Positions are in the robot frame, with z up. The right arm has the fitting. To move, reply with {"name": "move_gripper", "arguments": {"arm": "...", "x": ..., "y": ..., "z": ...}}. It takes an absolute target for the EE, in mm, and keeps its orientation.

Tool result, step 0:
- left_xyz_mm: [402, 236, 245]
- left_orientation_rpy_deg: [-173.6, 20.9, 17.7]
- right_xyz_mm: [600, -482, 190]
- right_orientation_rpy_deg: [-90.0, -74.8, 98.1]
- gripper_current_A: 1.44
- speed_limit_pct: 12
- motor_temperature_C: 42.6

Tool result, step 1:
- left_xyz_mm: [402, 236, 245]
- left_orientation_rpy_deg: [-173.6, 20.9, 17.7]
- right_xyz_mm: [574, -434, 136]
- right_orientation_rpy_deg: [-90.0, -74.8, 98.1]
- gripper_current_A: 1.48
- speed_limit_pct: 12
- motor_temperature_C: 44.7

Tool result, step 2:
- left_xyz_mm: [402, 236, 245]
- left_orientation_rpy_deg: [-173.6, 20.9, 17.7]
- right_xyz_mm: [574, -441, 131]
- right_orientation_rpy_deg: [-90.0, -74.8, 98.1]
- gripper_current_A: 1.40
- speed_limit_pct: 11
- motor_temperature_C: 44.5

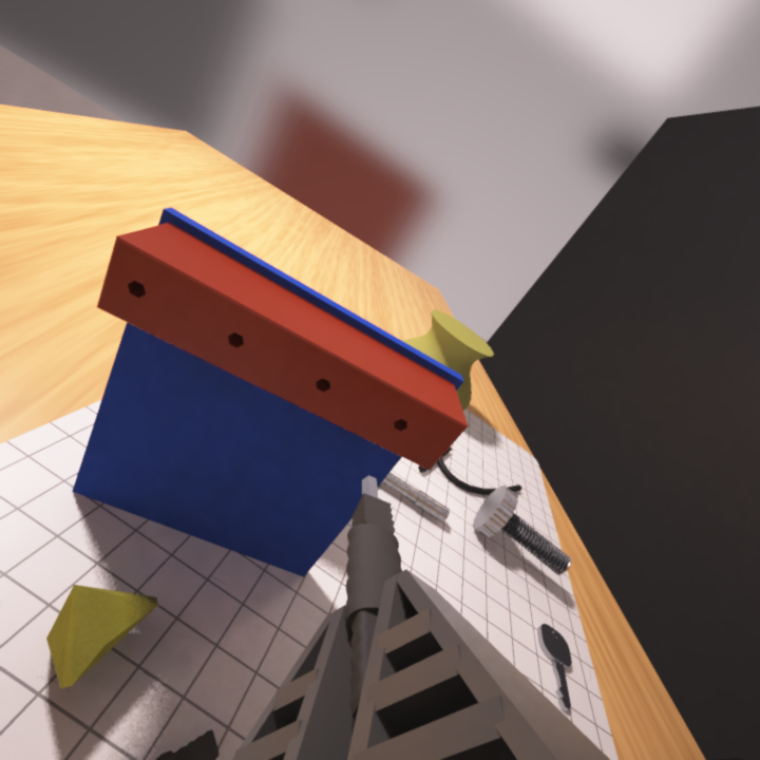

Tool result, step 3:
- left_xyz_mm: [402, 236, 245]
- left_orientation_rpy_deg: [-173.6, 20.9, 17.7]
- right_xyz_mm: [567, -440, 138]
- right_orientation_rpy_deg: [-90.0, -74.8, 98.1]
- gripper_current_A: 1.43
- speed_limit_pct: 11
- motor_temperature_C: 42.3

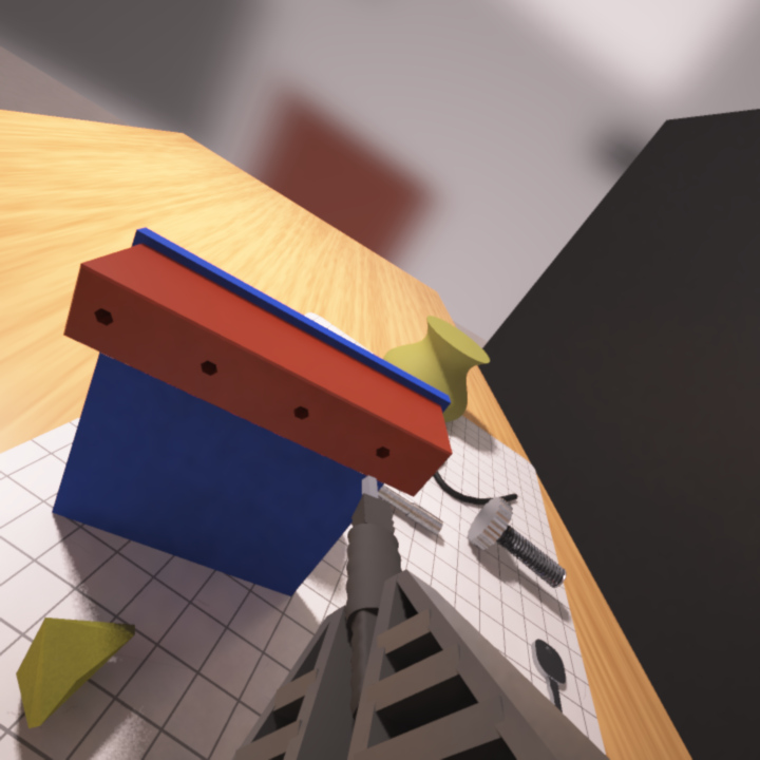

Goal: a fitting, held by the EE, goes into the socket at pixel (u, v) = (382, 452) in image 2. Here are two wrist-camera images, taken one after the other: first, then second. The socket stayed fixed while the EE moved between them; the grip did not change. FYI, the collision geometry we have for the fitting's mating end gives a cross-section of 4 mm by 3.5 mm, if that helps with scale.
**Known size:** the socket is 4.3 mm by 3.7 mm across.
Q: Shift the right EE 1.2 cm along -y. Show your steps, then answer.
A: Now at [567, -440, 138]
Move by [0, -12, 0]
x: 567 + 0 = 567
y: -440 - 12 = -452
z: 138 + 0 = 138
Answer: {"name": "move_gripper", "arguments": {"arm": "right", "x": 567, "y": -452, "z": 138}}
